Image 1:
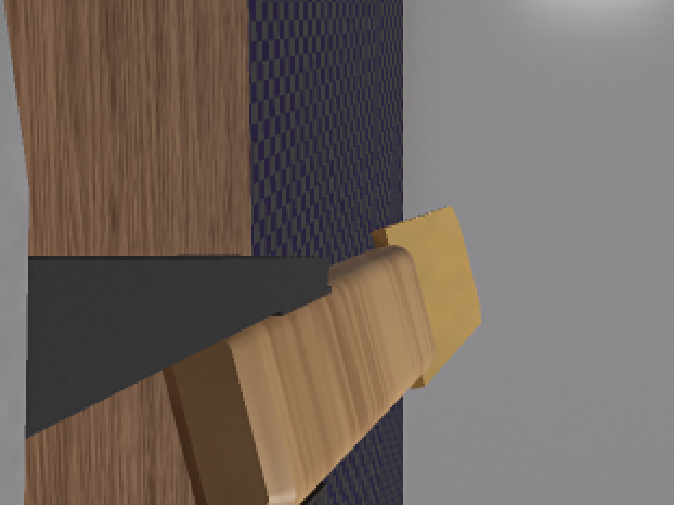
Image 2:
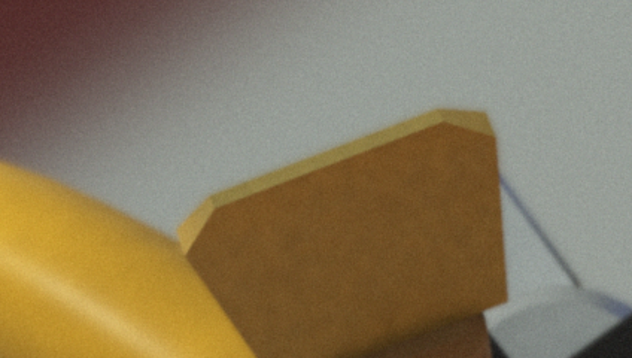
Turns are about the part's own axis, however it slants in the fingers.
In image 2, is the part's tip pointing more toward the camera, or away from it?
Toward

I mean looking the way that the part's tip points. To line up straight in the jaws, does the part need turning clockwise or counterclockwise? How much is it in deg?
16° clockwise

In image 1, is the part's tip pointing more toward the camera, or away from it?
Away

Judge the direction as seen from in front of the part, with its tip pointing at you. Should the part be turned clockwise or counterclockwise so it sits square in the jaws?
Counterclockwise
